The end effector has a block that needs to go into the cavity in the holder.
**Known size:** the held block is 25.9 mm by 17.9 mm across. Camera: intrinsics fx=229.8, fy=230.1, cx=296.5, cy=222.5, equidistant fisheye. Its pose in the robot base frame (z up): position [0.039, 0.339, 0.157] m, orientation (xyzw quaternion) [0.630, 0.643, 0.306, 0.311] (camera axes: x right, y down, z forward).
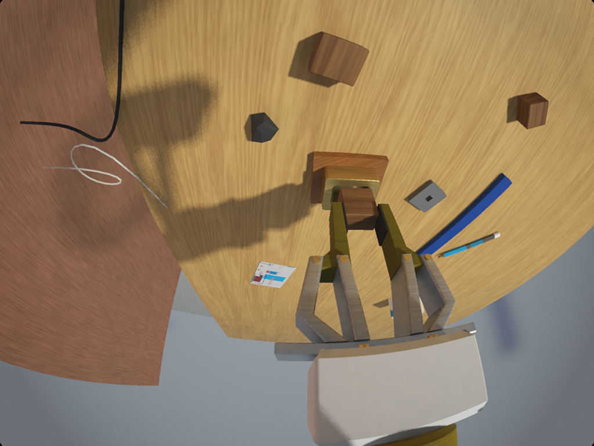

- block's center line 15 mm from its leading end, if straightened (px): (357, 209)
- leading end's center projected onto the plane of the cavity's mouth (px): (353, 193)
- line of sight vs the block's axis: 45°
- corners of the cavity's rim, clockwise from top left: (335, 186), (368, 188), (363, 205), (332, 204)
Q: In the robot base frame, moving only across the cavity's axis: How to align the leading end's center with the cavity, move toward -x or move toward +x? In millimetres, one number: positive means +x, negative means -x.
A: 4
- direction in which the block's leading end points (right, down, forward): [0.02, -0.77, 0.64]
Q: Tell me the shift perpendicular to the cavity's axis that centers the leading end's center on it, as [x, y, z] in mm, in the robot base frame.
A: [3.9, -2.2, 0.0]
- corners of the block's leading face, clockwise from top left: (341, 187), (370, 188), (366, 203), (338, 202)
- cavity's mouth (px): (350, 196)
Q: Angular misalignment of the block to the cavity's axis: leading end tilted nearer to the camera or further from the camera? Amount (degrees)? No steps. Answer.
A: 2° further
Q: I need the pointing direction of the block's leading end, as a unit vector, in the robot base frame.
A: [0.03, 0.00, -1.00]
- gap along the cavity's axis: 3 mm
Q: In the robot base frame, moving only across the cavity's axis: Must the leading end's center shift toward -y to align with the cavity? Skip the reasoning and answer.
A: yes
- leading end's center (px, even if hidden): (354, 195)
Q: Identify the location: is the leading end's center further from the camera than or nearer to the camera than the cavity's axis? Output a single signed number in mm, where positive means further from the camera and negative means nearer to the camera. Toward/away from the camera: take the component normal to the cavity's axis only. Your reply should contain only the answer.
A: -3
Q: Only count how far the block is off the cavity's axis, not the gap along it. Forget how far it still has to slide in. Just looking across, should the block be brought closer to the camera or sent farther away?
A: farther away
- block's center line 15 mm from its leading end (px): (357, 209)
